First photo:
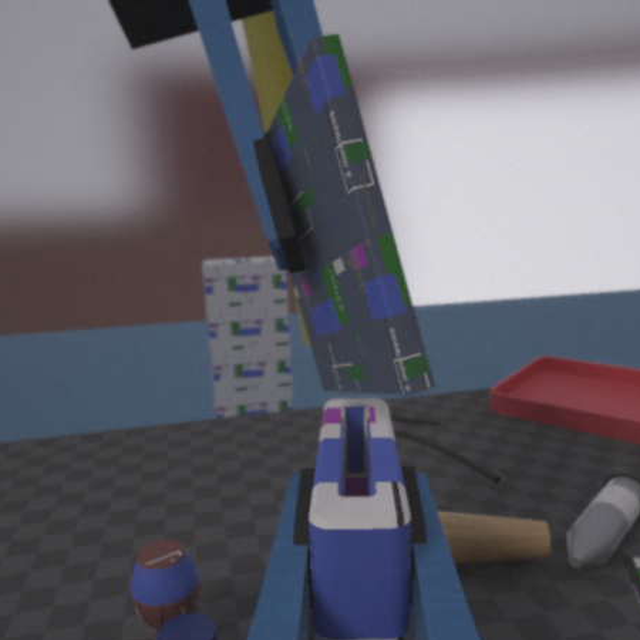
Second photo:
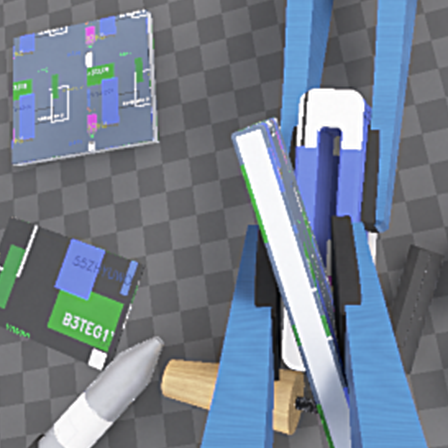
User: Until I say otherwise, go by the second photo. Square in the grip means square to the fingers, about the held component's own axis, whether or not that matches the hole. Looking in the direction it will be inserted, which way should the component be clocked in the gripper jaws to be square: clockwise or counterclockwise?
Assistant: Clockwise
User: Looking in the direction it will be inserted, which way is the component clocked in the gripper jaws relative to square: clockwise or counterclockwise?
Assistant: Counterclockwise
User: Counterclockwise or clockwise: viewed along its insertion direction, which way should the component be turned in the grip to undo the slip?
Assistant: It should be turned clockwise in the grip.
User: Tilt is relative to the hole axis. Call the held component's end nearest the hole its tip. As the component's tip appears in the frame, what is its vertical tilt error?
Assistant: Tip tilted up
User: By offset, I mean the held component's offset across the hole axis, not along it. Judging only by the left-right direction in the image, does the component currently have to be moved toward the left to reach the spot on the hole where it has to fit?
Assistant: No
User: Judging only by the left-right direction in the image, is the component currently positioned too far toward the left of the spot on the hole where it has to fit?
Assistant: Yes
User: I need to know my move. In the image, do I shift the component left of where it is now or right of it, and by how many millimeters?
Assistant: Right of it, 4.0 mm
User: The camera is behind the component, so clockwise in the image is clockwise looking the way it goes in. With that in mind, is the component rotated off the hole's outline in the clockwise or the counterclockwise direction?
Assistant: It's rotated off in the counterclockwise direction.
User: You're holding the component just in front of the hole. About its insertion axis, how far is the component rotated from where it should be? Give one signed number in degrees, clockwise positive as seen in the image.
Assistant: -21°
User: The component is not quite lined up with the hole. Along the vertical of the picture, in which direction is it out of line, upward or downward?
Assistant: Upward
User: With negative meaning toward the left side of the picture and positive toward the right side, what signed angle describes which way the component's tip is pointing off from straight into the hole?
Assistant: -14°
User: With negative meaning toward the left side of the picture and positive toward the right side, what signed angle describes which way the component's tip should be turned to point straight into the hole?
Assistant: +14°
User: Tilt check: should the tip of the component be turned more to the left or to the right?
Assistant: right
